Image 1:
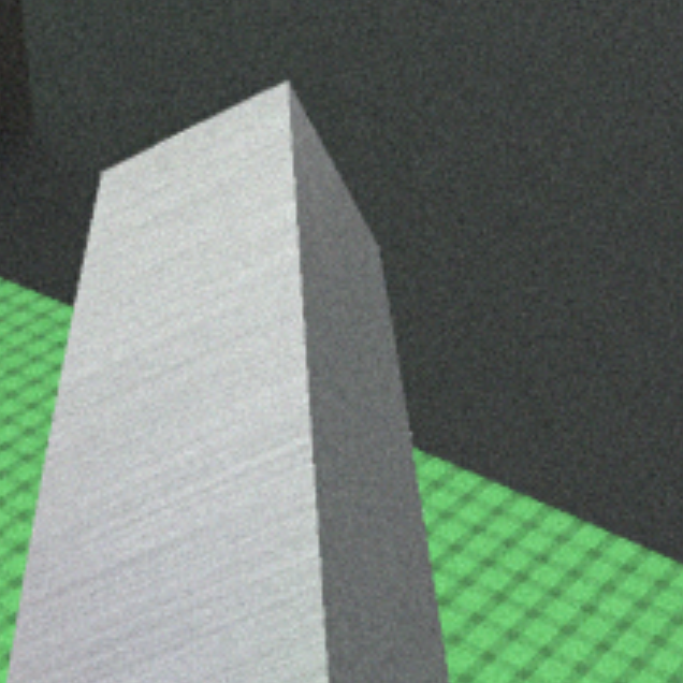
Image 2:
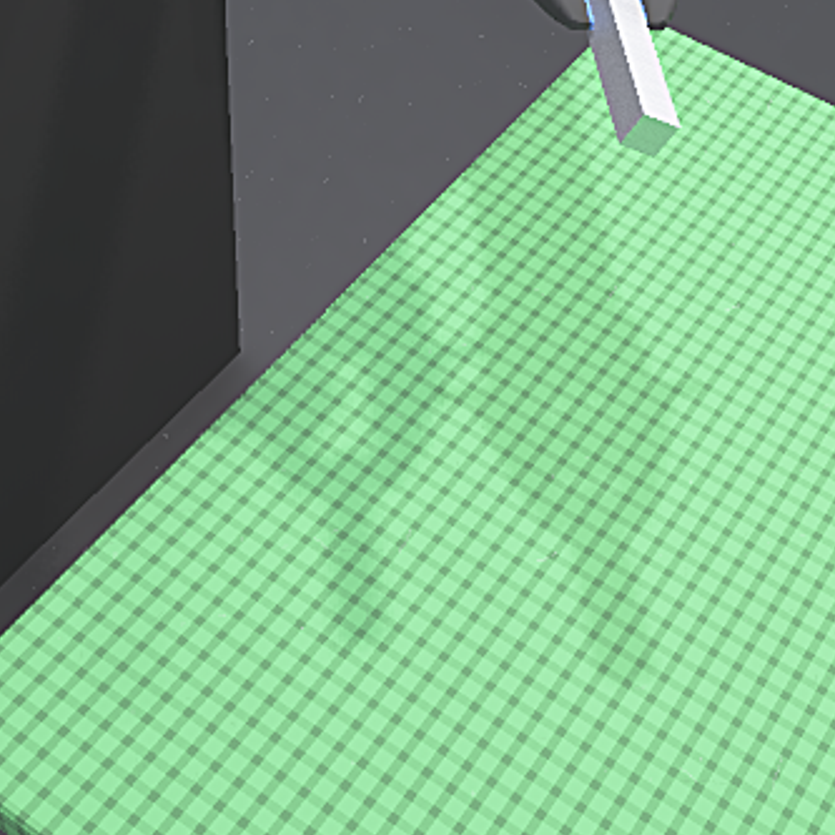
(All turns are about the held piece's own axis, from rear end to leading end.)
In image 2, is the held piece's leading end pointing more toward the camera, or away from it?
toward
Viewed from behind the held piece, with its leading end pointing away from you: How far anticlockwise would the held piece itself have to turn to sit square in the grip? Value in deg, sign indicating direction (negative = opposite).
-25
